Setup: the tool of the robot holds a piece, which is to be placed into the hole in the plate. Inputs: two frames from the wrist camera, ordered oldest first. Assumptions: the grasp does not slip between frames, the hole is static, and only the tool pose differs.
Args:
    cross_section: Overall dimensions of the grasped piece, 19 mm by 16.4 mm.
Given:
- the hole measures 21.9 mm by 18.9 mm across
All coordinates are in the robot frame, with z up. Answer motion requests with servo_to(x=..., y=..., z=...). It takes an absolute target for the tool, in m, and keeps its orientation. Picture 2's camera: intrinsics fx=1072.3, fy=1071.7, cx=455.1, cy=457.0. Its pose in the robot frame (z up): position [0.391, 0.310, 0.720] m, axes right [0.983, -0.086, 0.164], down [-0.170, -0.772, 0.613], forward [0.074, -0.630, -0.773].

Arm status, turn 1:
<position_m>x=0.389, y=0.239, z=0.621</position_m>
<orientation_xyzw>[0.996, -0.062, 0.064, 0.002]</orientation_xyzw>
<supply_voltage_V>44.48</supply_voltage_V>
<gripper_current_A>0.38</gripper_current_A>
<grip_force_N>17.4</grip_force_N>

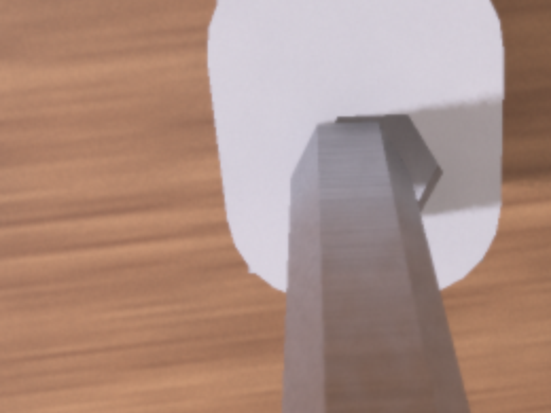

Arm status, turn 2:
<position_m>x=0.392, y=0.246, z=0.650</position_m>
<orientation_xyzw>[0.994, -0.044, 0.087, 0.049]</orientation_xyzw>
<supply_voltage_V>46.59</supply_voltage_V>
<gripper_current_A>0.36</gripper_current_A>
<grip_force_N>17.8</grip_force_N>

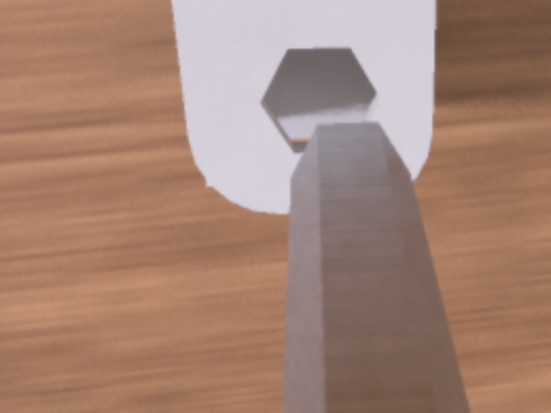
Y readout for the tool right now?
0.246
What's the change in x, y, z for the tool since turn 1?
x=0.003, y=0.007, z=0.029
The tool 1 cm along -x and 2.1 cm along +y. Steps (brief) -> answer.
Now at x=0.392, y=0.246, z=0.650
Move by x=-0.010, y=0.021, z=0.000
x: 0.392 - 0.010 = 0.382
y: 0.246 + 0.021 = 0.267
z: 0.650 + 0.000 = 0.650
Final answer: servo_to(x=0.382, y=0.267, z=0.650)
